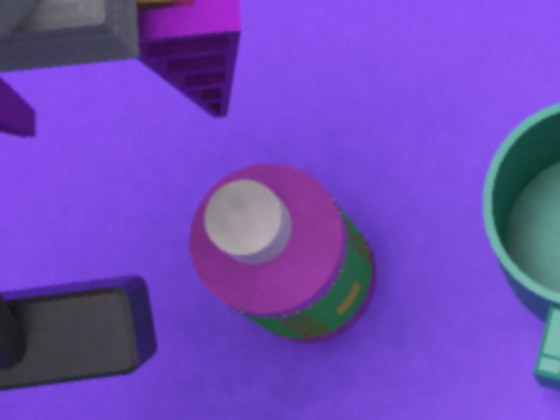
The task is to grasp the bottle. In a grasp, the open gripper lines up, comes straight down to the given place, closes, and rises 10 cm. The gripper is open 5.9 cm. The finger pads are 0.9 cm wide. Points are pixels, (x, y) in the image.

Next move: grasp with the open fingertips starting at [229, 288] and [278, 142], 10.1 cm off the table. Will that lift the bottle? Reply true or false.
true
